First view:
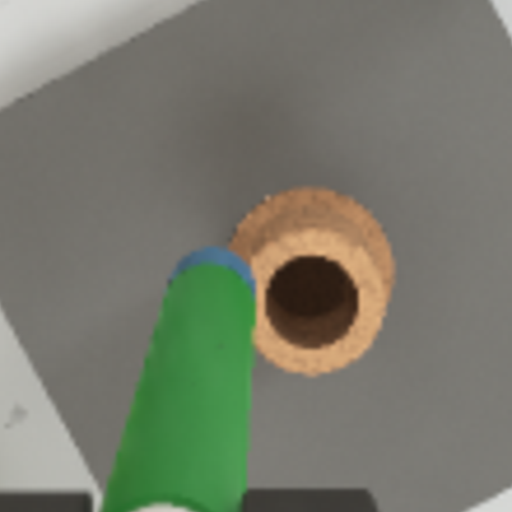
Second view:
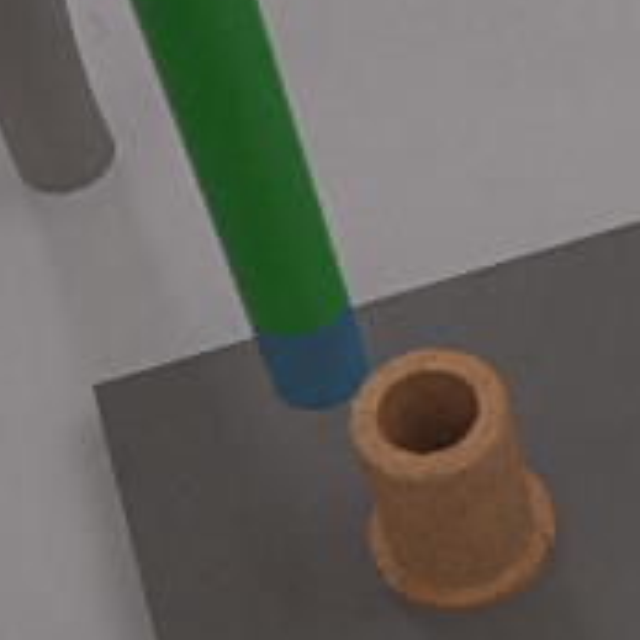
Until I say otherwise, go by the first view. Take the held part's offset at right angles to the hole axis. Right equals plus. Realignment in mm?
10.5 mm
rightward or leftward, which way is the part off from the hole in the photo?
leftward
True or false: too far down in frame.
False
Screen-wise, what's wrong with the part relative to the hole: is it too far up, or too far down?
It's too far up on the screen.
